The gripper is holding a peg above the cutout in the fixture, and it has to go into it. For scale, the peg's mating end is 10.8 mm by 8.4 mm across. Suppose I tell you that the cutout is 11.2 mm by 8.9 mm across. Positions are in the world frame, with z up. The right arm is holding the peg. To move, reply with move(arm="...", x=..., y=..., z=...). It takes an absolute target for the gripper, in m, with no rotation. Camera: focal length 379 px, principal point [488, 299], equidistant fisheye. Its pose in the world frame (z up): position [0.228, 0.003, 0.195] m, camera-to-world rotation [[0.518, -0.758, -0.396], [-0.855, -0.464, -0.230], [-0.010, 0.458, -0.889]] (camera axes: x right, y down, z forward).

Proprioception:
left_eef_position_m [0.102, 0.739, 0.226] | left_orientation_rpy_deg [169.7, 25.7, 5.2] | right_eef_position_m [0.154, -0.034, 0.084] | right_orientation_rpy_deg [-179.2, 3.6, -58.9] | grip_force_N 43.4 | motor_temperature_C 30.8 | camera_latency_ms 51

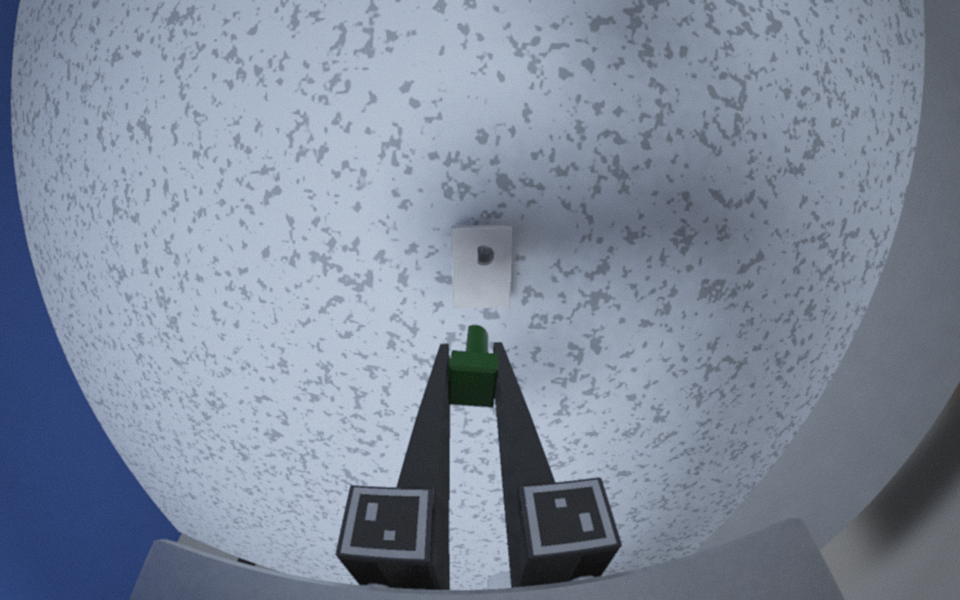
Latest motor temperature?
30.8 C
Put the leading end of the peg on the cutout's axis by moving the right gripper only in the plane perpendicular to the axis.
move(arm="right", x=0.167, y=-0.029, z=0.084)
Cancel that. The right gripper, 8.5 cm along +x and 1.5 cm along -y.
move(arm="right", x=0.239, y=-0.049, z=0.084)
